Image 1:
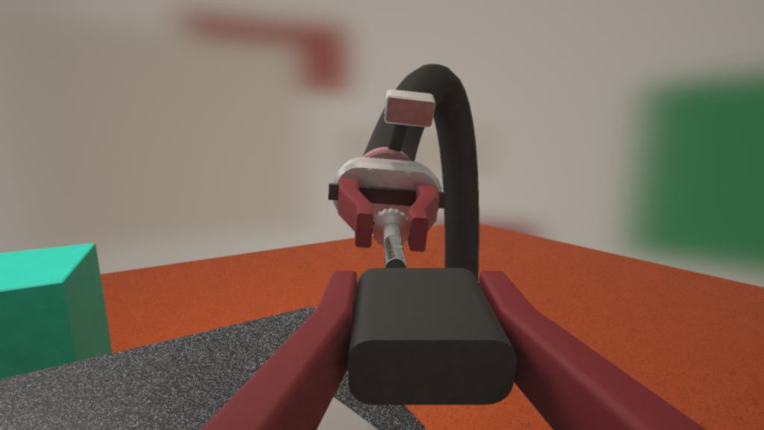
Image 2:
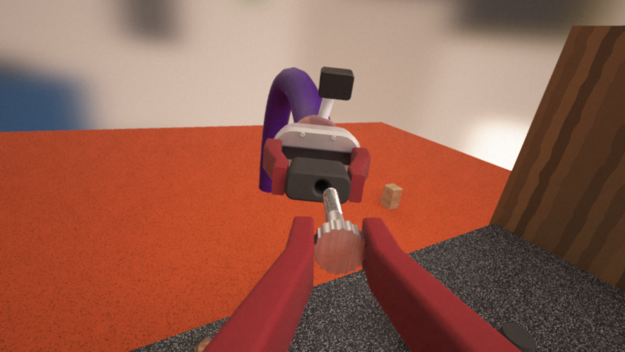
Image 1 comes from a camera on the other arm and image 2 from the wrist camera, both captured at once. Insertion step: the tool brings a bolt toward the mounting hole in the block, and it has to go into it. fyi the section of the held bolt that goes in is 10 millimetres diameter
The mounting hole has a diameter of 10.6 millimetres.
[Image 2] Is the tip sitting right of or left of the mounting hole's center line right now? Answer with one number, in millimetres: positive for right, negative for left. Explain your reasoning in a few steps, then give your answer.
Tip at (330, 194), mounting hole at (321, 187)
Gap along the axis ≈ 16.7 mm
Pushed straight in, it lands at (329, 186)
Its miss has a component of 7.6 px right
Scale that way ≈ 1.4 px/mm
Offset = 7.6 / 1.4 = 5.4 mm
Answer: +5.4
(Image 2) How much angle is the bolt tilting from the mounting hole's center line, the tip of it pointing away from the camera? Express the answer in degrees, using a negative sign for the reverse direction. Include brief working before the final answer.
Tip at (330, 194)
50 mm back along its center line: (336, 233)
If it were straight, that would be at (336, 228)
The difference has a component of 5.0 px away from the camera
At about 1.84 px/mm, that's 5.0 / 1.84 = 2.7 mm
Its tail end leans asin(2.7 / 50) = 3° that way, so its tip points towards the camera
Answer: -3
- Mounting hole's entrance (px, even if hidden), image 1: (410, 289)
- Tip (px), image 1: (395, 268)
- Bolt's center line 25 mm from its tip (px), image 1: (393, 248)
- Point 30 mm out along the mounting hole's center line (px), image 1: (405, 258)
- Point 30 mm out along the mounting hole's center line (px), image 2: (323, 203)
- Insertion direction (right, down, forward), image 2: [0.00, -0.27, 0.96]
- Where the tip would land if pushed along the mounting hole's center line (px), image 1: (397, 286)
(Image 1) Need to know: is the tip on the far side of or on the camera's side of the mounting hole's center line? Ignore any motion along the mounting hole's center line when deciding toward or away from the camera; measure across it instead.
Camera's side
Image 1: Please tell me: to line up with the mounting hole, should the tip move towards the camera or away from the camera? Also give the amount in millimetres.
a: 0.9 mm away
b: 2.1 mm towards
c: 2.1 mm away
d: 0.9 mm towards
c
